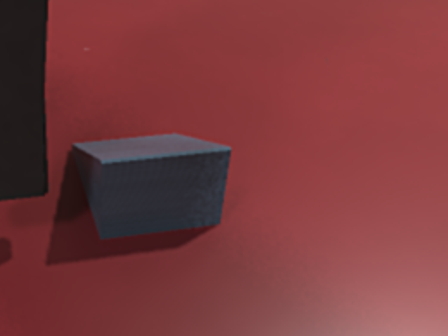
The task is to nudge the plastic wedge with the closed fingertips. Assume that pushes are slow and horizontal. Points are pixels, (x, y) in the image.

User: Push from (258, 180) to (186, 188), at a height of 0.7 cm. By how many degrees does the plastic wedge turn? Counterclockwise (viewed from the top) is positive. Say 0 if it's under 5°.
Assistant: -6
